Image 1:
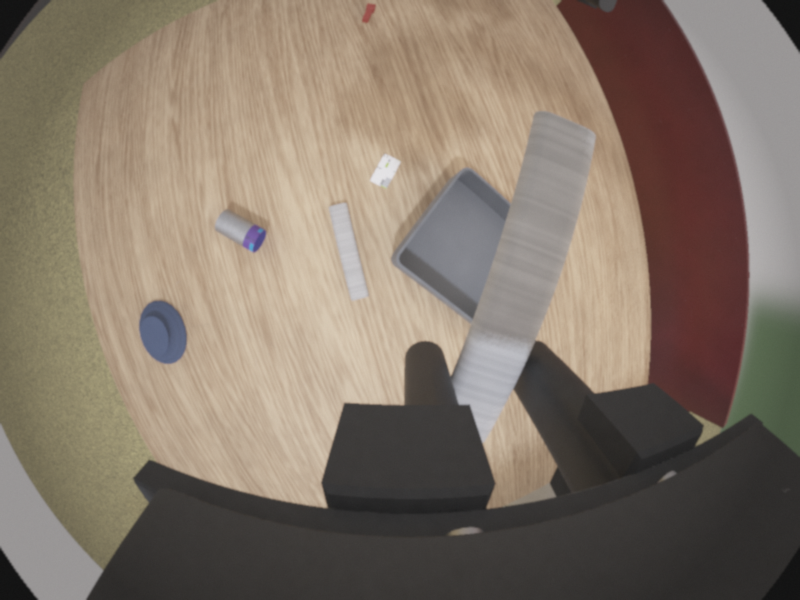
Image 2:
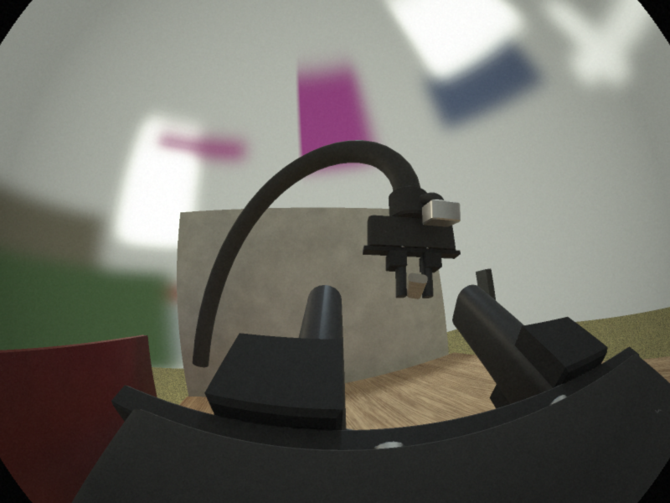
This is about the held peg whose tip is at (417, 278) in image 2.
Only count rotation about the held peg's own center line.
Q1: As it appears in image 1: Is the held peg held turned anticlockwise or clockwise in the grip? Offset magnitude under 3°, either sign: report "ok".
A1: anticlockwise
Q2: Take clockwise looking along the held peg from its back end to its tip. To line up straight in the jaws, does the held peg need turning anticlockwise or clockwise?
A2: clockwise
